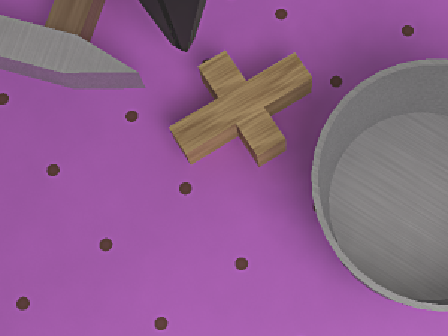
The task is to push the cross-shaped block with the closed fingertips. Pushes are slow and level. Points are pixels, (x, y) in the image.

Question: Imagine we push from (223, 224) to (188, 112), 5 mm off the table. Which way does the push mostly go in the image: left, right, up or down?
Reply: up

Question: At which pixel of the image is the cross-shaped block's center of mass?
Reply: (242, 109)

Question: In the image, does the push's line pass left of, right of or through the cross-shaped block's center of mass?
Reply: Left of it

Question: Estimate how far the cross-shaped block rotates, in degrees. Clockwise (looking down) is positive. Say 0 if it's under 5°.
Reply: 42
